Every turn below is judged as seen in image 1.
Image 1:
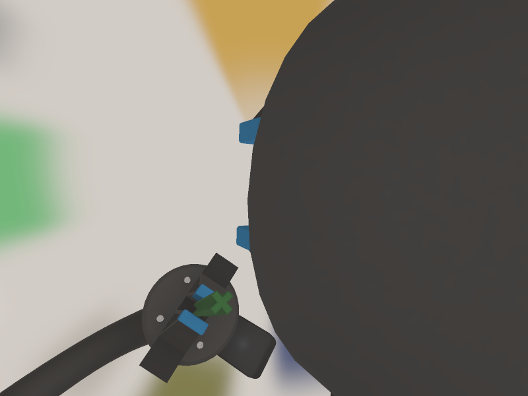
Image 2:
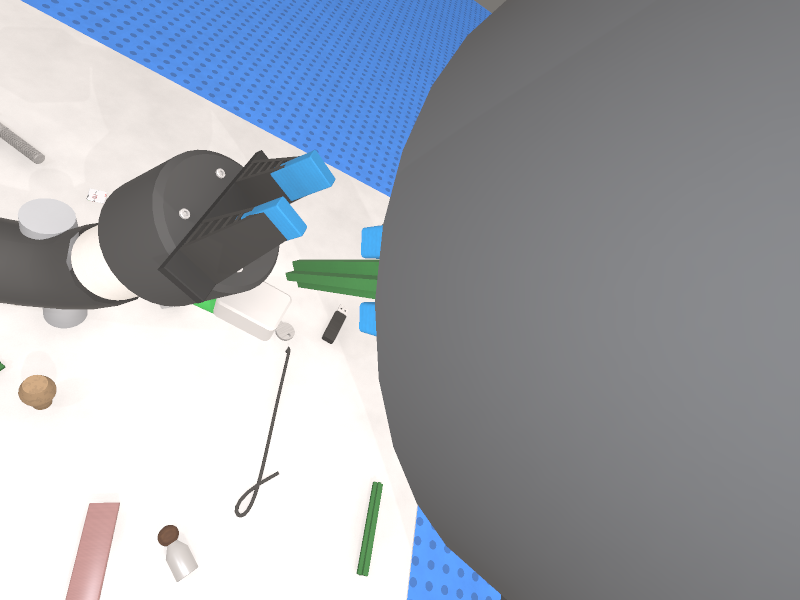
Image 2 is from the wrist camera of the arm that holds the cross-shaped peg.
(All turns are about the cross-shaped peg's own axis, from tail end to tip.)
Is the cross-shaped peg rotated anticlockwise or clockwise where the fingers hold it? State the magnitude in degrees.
clockwise, 14.9°
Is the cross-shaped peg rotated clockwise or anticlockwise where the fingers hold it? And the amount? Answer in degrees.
clockwise, 14.9°
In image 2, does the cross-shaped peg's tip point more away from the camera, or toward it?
away
